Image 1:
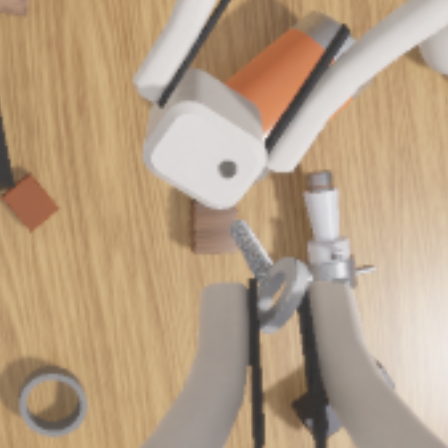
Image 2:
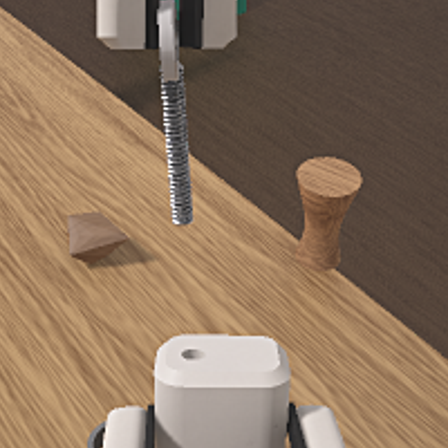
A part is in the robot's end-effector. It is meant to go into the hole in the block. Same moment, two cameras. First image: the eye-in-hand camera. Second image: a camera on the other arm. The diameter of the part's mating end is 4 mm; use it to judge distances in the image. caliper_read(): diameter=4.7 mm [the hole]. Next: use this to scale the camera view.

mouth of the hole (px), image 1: (227, 169)
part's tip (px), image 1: (238, 228)
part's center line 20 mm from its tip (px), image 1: (260, 264)
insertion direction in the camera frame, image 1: [-0.03, -0.27, 0.96]
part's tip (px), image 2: (182, 221)
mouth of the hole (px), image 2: (193, 354)
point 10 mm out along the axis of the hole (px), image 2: (193, 306)
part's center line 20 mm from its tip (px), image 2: (175, 117)
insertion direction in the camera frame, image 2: [0.00, 0.97, 0.24]
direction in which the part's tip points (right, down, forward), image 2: [0.07, 0.90, 0.44]
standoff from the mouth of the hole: 26.9 mm
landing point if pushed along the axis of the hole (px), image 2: (182, 355)
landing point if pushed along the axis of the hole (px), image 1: (235, 173)
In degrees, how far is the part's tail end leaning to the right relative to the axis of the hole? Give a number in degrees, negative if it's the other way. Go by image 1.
9.9
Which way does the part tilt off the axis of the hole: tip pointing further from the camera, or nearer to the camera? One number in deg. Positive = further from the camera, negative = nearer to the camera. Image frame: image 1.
7.9
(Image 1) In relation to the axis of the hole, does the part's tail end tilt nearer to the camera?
yes
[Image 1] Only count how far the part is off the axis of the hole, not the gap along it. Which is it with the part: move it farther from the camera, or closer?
Move it closer to the camera, 1.0 mm.
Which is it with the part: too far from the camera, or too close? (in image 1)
Too far from the camera, 1.0 mm.
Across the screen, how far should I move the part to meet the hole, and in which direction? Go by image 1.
1.9 mm to the left
